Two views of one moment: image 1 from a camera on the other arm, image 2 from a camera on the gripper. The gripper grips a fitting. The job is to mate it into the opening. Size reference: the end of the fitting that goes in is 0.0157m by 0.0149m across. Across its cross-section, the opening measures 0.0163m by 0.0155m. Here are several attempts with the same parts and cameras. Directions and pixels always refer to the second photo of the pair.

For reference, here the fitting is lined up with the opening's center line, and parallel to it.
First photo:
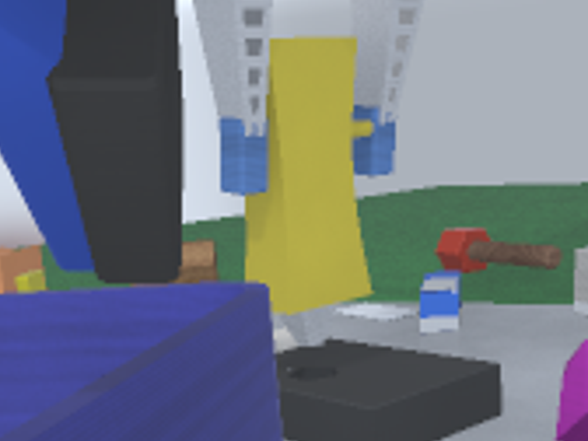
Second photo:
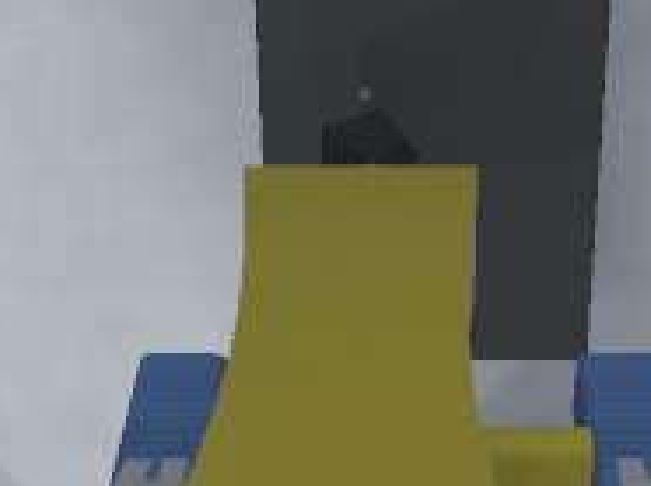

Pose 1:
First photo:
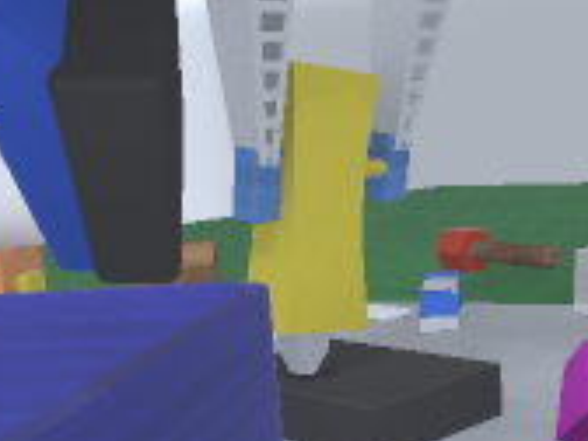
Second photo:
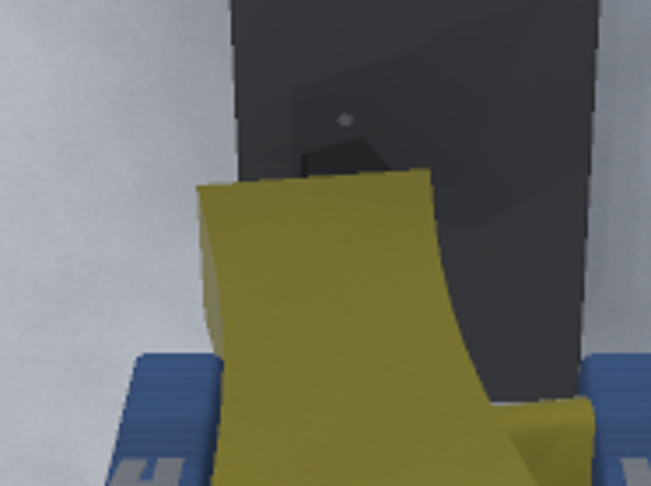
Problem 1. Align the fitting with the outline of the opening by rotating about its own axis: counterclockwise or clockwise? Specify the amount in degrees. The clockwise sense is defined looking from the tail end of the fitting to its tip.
0 degrees
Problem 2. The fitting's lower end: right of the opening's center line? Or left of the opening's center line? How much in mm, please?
5.3 mm left
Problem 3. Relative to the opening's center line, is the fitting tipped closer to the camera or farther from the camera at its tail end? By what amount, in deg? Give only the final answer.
1 degree closer
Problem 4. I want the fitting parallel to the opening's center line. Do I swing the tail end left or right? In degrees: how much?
9 degrees left
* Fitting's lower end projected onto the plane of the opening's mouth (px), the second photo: (309, 194)
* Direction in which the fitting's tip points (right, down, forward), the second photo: [-0.15, -0.32, 0.94]

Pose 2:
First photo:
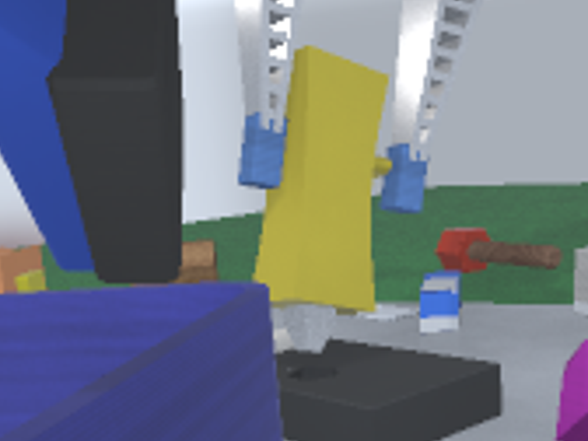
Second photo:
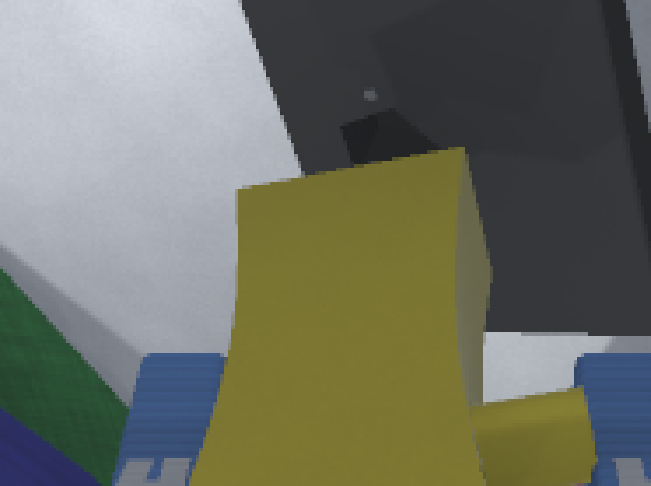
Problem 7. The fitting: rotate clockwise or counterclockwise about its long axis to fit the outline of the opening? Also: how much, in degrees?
1 degree counterclockwise
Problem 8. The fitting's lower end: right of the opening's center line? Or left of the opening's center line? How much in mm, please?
0.9 mm left
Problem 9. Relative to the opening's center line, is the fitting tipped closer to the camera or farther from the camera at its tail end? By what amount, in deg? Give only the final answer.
16 degrees closer
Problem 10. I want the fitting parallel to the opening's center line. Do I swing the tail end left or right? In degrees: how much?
10 degrees left
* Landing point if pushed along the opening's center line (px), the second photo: (381, 154)
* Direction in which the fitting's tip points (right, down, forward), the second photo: [0.00, -0.37, 0.93]

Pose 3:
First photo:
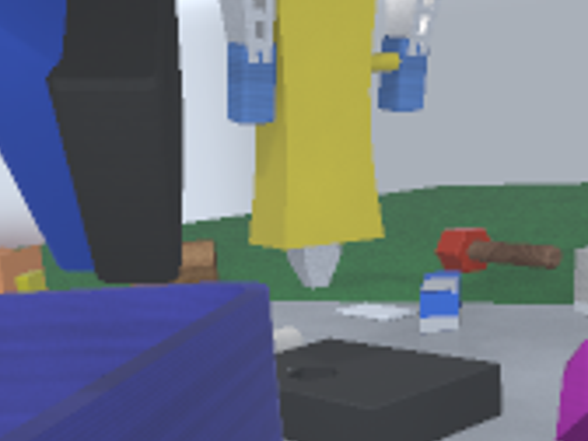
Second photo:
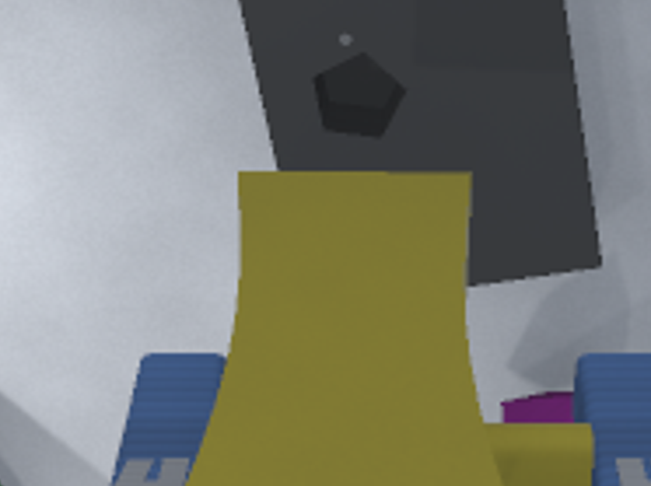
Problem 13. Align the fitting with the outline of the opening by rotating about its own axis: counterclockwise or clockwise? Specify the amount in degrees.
11 degrees counterclockwise
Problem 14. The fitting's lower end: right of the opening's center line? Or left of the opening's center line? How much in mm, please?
1.3 mm right
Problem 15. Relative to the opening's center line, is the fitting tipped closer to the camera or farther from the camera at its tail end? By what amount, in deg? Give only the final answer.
2 degrees farther
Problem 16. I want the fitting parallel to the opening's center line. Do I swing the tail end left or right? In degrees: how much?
2 degrees left
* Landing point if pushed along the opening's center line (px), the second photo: (363, 120)
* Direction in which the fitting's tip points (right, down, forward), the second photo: [-0.02, -0.34, 0.94]

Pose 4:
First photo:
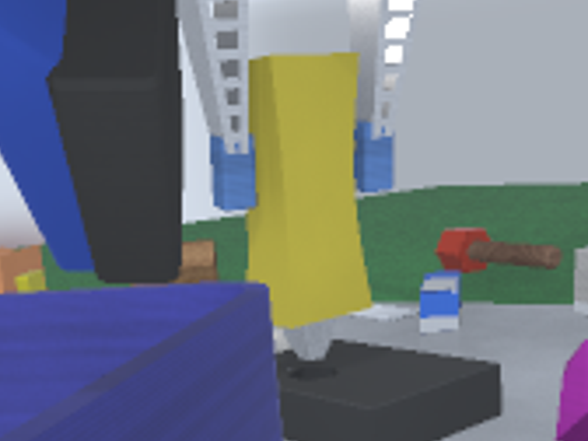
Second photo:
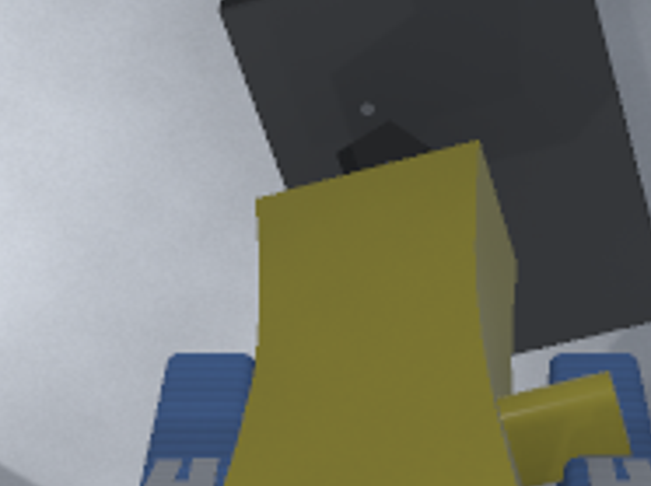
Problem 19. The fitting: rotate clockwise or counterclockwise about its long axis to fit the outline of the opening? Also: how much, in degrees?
0 degrees
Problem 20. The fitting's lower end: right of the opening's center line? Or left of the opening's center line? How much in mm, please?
0.0 mm
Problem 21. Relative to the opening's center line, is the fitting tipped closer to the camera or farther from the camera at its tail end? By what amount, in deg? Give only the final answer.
0 degrees
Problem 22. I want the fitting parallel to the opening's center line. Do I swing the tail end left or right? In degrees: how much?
0 degrees
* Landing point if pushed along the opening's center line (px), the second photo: (388, 168)
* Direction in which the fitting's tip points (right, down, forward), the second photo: [-0.01, -0.37, 0.93]
